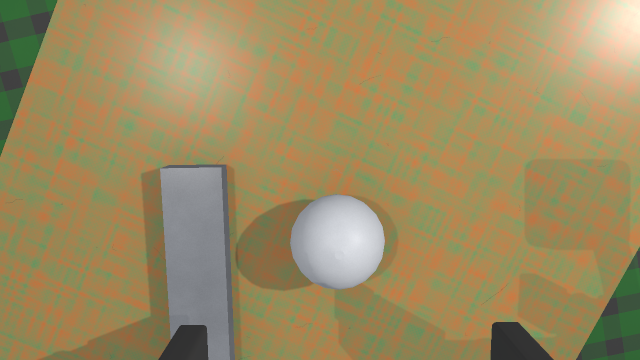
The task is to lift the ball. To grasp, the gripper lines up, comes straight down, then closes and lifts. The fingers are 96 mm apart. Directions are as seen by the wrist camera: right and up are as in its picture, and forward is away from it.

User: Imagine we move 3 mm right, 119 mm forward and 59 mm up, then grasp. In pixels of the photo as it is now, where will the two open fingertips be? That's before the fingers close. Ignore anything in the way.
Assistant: (259, 184) and (423, 182)

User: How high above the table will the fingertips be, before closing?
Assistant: 40 mm

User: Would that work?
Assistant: No

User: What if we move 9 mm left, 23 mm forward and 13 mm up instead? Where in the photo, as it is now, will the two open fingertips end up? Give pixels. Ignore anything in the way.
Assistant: (197, 306) and (445, 304)
